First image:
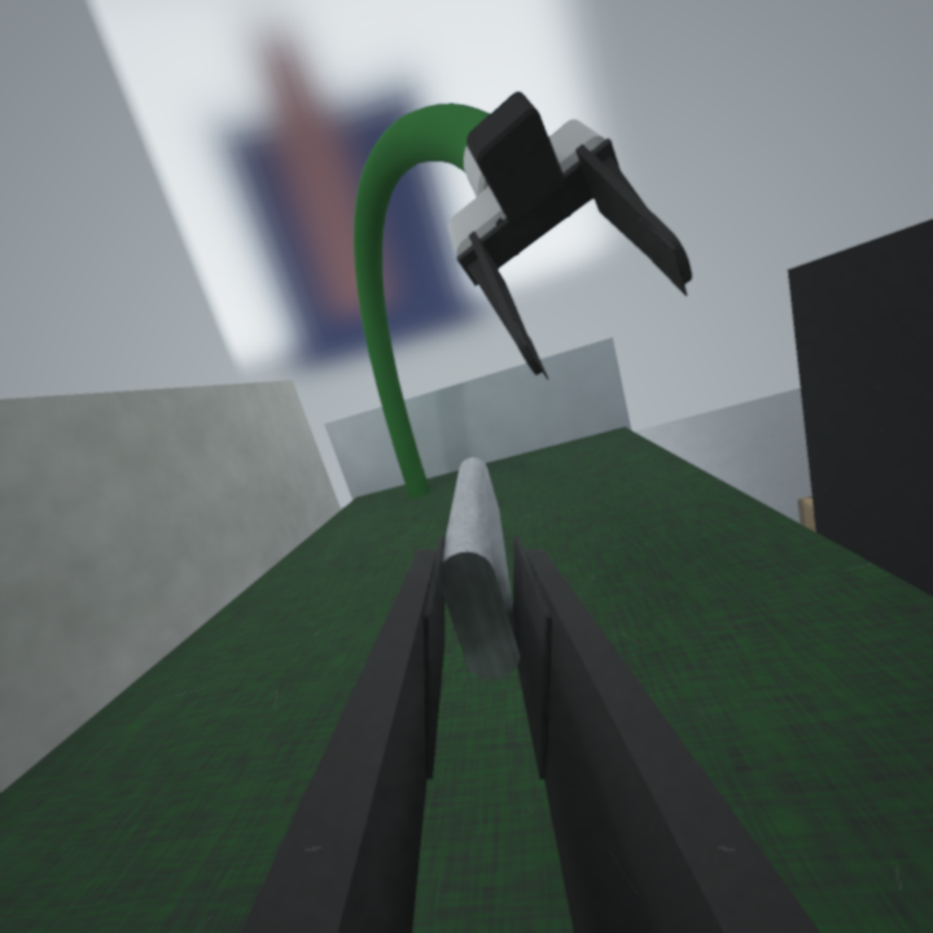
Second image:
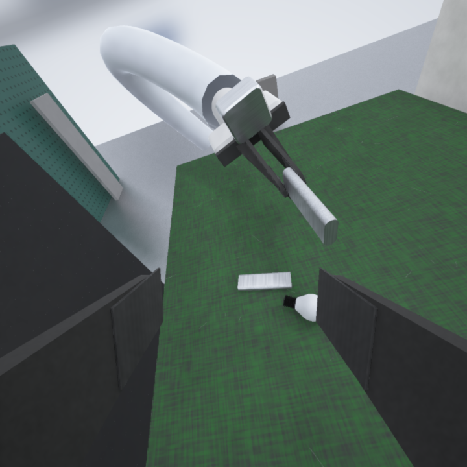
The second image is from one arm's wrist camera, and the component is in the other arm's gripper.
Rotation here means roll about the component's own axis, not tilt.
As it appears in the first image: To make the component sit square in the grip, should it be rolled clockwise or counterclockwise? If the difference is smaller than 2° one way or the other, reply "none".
Clockwise
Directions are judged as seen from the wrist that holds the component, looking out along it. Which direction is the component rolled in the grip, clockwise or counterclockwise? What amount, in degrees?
16° counterclockwise
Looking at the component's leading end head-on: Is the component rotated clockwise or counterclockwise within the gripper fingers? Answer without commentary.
Clockwise
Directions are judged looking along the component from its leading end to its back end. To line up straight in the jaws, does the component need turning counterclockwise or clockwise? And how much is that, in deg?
16° counterclockwise
